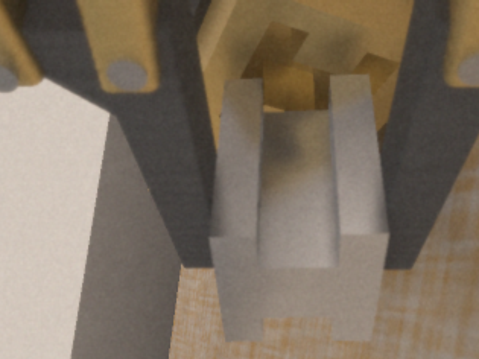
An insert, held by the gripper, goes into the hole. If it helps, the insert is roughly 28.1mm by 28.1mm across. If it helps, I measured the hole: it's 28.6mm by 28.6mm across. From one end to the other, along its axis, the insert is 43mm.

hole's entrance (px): (304, 91)
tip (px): (295, 138)
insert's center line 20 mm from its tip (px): (296, 202)
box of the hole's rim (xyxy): [220, 25, 396, 143]
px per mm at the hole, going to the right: 4.7
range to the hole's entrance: 14.6 cm
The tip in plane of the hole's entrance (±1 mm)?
no
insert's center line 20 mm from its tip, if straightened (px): (299, 221)
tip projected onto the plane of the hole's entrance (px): (294, 103)
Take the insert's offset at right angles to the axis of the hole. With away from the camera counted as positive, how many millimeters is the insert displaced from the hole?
3.2 mm
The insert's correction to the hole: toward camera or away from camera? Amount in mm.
Toward camera, 3.2 mm.
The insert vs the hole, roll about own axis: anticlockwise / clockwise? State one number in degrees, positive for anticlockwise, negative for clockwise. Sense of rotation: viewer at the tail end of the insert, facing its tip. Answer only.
+26
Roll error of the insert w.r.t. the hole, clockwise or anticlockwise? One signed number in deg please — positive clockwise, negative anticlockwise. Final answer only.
-26
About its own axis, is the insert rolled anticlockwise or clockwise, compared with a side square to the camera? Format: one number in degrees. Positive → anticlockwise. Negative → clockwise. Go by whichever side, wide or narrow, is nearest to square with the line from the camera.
-1
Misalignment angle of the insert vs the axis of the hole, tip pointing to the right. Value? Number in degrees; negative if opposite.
+1
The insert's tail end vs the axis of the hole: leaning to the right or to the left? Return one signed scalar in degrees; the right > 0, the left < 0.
-1
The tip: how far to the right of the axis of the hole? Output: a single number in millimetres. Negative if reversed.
-2.3
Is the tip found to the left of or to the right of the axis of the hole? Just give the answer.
left
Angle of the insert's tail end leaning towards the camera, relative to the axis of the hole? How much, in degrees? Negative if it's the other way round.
+17
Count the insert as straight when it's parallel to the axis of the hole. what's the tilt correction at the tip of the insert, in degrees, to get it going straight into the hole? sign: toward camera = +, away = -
+17°
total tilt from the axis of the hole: 17°
